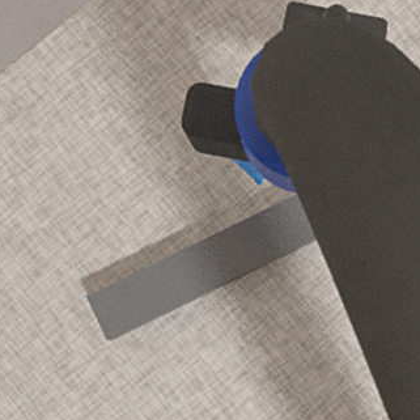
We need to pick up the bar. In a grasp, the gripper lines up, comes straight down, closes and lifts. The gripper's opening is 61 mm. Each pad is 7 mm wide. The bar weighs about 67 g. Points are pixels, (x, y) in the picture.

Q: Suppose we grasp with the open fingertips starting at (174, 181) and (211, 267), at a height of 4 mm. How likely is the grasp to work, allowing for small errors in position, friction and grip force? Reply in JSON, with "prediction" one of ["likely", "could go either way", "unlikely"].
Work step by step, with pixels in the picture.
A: Way in: a finger hits the bar at (214, 264).
Answer: {"prediction": "unlikely"}
